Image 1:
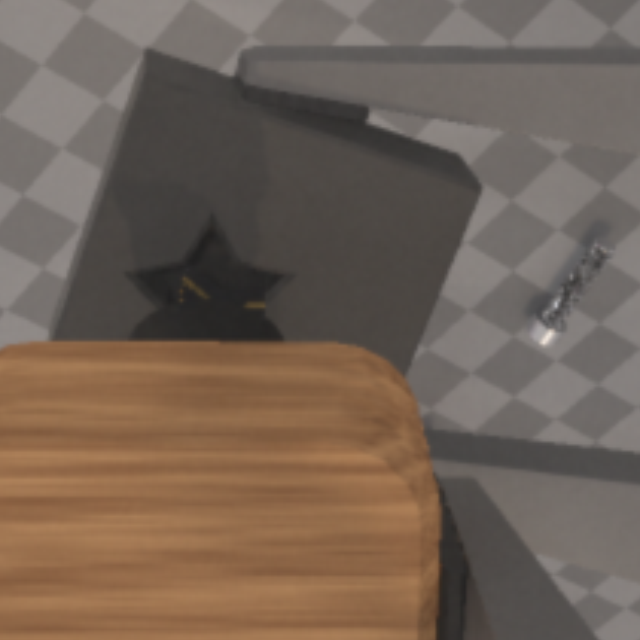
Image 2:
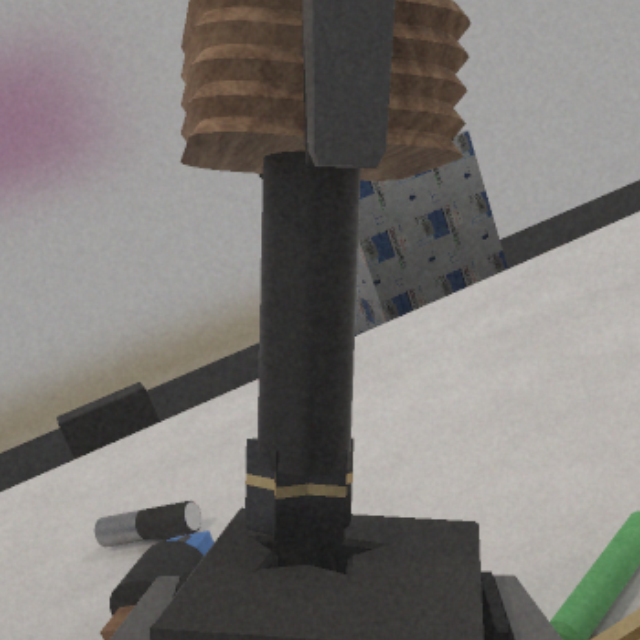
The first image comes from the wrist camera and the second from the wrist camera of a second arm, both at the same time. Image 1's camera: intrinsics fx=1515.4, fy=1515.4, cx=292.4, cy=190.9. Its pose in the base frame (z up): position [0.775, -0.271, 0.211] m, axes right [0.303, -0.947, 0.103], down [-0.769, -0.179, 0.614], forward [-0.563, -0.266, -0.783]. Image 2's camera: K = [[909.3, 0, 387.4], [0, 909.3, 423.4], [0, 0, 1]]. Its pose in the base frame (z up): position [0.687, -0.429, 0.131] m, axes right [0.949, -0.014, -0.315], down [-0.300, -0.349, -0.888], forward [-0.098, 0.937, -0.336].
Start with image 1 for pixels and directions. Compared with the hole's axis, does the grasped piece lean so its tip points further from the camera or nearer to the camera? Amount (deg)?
further, 2°
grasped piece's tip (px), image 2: (301, 532)
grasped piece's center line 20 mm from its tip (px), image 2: (305, 393)
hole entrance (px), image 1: (210, 299)
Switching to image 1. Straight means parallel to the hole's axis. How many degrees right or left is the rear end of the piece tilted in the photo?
4° left.
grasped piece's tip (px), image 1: (210, 322)
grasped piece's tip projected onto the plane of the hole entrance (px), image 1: (209, 314)
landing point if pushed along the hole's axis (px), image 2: (301, 549)
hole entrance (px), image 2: (314, 548)
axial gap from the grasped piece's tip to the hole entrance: 0.25 cm
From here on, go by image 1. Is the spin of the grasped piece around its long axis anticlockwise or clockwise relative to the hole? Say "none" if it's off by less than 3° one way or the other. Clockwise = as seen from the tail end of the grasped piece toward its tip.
anticlockwise
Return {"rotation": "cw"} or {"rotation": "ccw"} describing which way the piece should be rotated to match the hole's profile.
{"rotation": "cw"}
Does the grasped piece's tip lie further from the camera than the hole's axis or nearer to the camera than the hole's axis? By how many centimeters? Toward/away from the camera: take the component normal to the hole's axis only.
further, 0.19 cm
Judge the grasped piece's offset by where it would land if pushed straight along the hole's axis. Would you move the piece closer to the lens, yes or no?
Yes
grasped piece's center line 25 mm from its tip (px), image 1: (200, 403)
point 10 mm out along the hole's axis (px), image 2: (315, 481)
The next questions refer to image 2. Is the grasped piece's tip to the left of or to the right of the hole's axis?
left
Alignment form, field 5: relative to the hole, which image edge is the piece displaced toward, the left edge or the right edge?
Left edge
